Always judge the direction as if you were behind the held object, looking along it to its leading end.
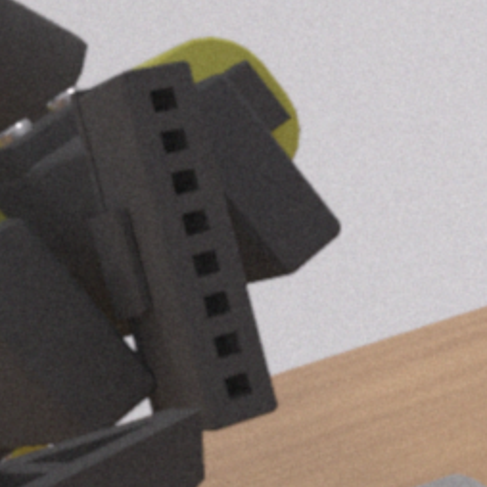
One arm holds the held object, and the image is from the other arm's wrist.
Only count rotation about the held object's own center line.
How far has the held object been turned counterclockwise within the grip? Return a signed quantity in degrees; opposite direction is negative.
24
